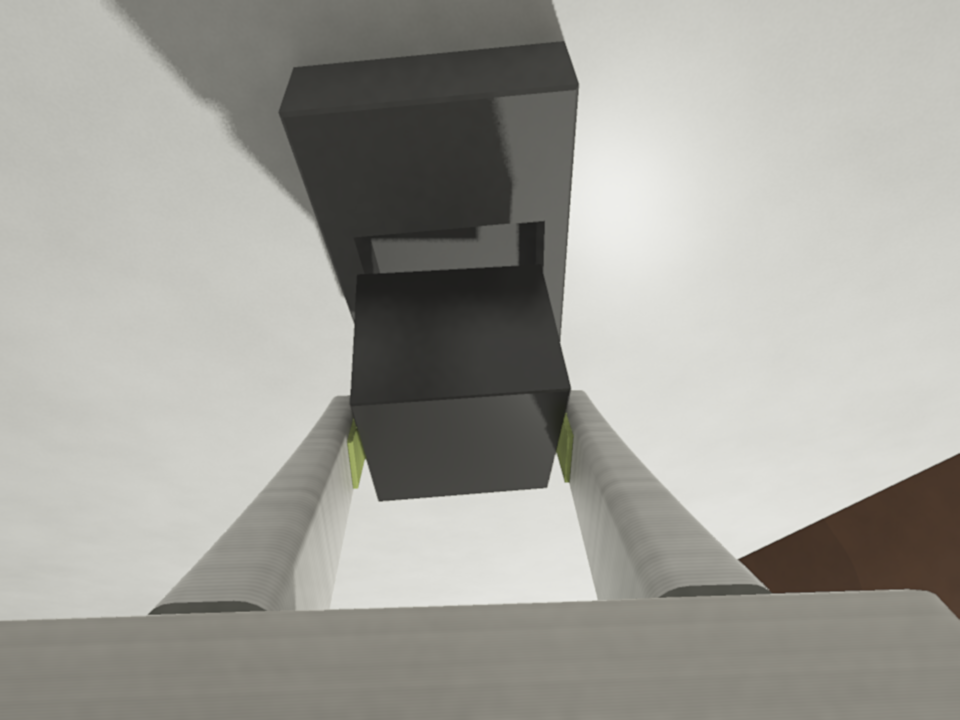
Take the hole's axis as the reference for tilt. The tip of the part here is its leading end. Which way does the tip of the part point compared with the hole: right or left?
Left
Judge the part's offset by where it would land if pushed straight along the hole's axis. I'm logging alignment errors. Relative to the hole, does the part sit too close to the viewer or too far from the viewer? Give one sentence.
It sits too close to the viewer.
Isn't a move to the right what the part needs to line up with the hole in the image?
Yes
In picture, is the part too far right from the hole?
No
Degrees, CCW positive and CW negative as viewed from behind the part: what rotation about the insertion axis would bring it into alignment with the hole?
4.6°
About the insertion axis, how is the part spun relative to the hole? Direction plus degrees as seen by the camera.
CW 4.6°
